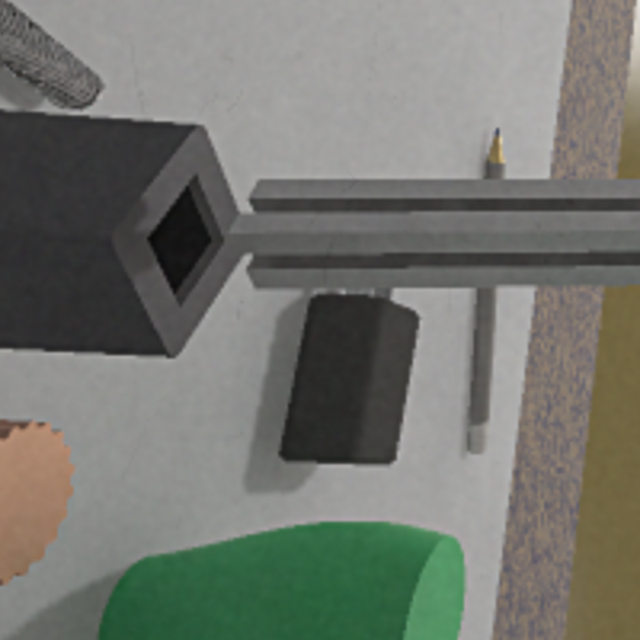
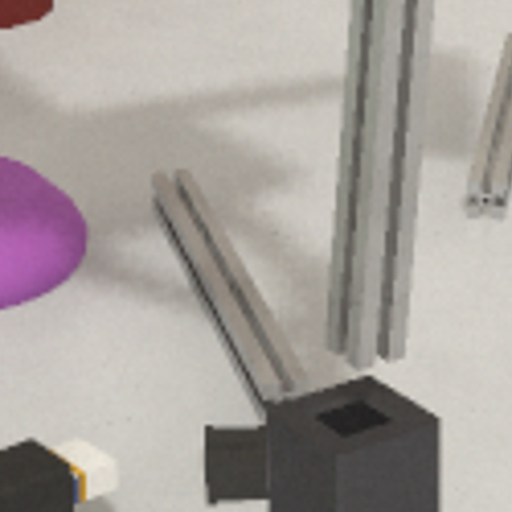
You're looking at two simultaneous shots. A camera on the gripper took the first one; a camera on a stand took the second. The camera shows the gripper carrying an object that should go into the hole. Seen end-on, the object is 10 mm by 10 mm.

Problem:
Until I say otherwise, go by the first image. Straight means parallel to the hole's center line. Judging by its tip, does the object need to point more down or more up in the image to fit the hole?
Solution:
up

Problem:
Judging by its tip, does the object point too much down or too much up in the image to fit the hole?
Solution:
down

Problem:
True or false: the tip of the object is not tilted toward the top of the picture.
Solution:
True

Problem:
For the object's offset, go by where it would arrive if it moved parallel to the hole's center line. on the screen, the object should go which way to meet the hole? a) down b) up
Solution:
a

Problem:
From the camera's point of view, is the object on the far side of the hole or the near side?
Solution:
The near side

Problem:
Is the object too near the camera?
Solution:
Yes

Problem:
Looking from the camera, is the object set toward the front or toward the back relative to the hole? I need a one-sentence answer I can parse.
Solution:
It is set toward the front.
